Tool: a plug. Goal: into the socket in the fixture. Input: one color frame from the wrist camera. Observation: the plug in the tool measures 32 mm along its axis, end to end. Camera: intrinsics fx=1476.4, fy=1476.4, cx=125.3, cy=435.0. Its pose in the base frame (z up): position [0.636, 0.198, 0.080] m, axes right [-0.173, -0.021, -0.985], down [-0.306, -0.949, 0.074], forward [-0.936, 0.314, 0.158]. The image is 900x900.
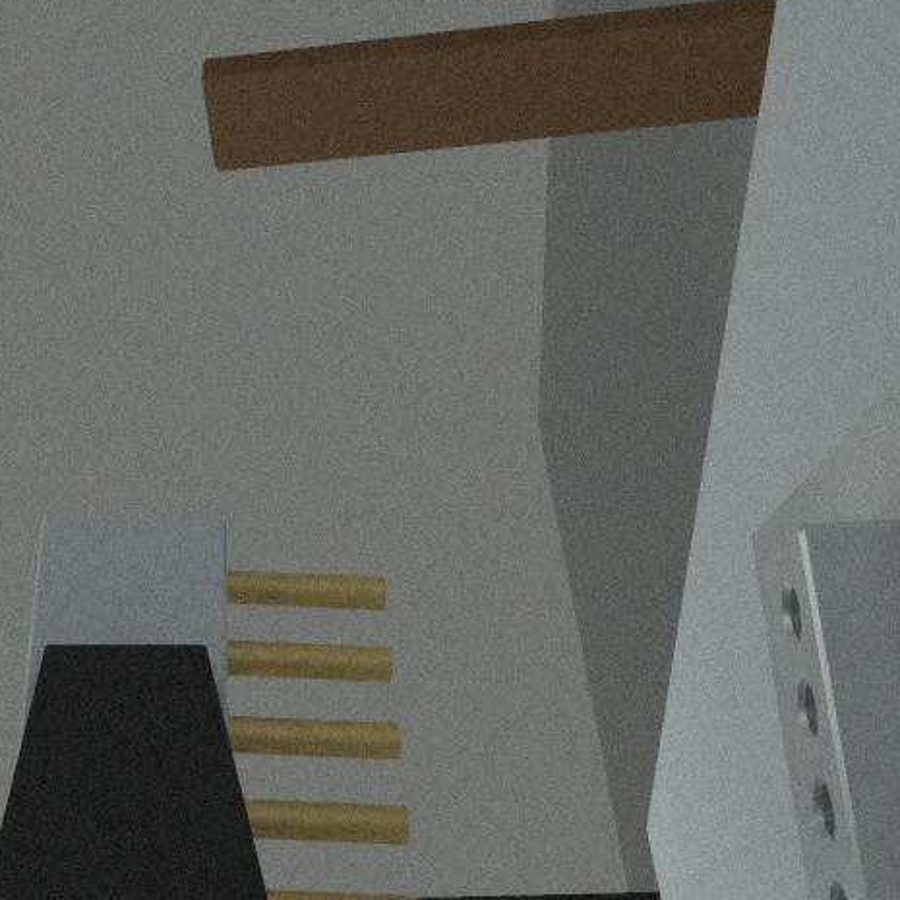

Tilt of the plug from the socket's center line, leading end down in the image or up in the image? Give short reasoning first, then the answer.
Leading end at [397, 741]
30 mm back along its center line: [52, 726]
If it were straight, that would be at [59, 754]
The difference has a component of 26.4 px up in the image
At about 11.52 px/mm, that's 26.4 / 11.52 = 2.3 mm
Its back end leans asin(2.3 / 30) = 4° that way, so its leading end points down in the image
=> Down
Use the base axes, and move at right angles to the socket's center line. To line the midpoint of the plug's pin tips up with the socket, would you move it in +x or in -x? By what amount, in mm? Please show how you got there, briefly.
Move down in the image ≈ 6.9 mm, along [-0.08, -1.00, 0.00]
Move away from the camera ≈ -3.5 mm, along [-1.00, 0.08, 0.00]
x: 6.9 × -0.08 + -3.5 × -1.0 = 2.9 mm
=> +x, 2.9 mm
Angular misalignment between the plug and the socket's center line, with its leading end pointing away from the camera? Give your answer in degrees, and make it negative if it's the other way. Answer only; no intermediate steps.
9
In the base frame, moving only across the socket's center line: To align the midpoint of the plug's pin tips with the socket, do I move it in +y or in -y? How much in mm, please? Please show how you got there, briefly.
Move down in the image ≈ 6.9 mm, along [-0.08, -1.00, 0.00]
Move away from the camera ≈ -3.5 mm, along [-1.00, 0.08, 0.00]
y: 6.9 × -1.0 + -3.5 × 0.08 = -7.2 mm
=> -y, 7.2 mm
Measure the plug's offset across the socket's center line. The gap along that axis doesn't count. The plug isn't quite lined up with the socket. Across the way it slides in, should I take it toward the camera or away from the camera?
toward
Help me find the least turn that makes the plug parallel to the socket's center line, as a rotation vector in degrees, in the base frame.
[4, -10, 0]
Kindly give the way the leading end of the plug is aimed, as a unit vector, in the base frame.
[-0.17, -0.06, -0.98]
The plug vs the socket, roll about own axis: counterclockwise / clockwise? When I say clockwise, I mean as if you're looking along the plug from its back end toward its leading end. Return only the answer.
Counterclockwise
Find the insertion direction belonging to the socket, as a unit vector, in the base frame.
[0.00, 0.00, -1.00]
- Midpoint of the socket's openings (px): [823, 811]
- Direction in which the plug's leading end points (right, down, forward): [1.00, 0.04, -0.02]
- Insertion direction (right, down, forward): [0.98, -0.07, -0.16]
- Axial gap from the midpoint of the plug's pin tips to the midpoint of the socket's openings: 33.0 mm
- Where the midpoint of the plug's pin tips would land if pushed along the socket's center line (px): [799, 725]
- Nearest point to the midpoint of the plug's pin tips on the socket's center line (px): [404, 824]
